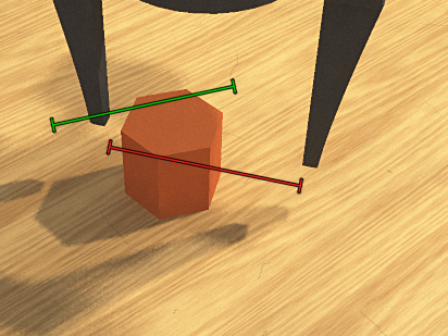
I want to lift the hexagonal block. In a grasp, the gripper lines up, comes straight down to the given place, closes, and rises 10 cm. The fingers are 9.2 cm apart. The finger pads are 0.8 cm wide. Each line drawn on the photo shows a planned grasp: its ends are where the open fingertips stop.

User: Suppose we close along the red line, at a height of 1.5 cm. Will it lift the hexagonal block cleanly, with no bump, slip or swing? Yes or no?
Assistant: Yes
